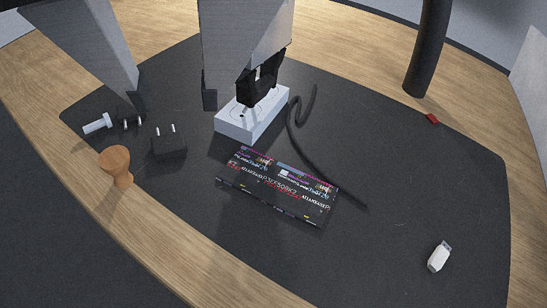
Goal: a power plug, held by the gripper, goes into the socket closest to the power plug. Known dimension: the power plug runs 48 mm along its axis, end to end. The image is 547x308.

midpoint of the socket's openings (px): (245, 111)
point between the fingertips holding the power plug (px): (257, 93)
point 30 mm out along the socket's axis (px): (246, 90)
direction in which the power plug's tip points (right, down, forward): [-0.30, 0.54, 0.78]
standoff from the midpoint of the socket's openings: 1.5 mm
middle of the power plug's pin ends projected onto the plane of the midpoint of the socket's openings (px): (247, 109)
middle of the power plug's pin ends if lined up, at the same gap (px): (245, 110)
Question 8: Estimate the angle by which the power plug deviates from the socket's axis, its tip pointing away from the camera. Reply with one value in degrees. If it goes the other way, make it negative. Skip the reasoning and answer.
+8
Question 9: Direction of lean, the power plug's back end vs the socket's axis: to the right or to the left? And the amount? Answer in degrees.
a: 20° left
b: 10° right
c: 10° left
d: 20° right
d
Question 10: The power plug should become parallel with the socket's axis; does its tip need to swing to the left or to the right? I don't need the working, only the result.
right
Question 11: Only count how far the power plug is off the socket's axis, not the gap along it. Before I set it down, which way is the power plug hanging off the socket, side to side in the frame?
Right
